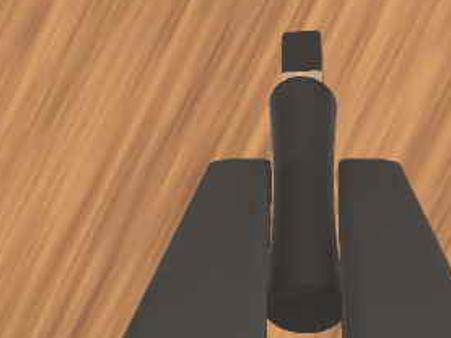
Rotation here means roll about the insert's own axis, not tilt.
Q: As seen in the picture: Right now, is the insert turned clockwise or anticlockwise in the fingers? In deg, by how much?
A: 4.9° anticlockwise
